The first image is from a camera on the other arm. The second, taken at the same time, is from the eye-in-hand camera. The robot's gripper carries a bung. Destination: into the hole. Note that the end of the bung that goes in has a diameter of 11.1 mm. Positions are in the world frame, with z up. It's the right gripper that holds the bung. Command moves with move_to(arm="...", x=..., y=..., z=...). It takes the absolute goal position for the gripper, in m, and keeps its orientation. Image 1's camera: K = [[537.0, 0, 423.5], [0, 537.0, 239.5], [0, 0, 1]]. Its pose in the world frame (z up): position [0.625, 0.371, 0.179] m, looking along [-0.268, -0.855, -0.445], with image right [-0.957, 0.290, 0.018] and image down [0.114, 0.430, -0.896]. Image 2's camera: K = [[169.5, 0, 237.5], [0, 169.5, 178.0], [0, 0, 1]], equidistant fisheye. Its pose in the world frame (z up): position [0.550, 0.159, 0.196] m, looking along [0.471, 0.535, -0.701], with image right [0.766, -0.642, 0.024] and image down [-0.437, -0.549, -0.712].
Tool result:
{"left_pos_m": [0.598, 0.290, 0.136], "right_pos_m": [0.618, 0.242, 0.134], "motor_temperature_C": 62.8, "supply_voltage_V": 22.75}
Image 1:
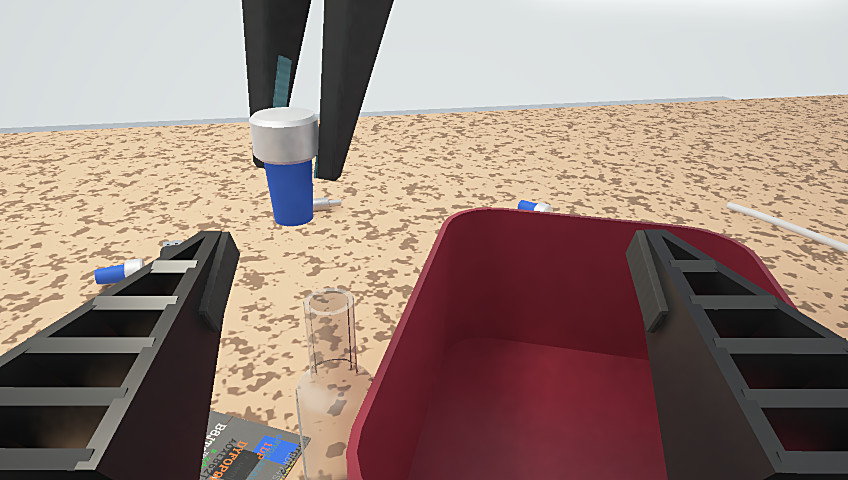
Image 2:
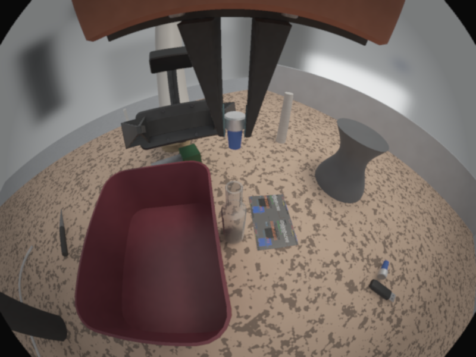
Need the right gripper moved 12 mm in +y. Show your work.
Now at [0.618, 0.242, 0.134]
Move by [0.000, 0.012, 0.000]
x: 0.618 + 0.000 = 0.618
y: 0.242 + 0.012 = 0.254
z: 0.134 + 0.000 = 0.134
So: move_to(arm="right", x=0.618, y=0.254, z=0.134)
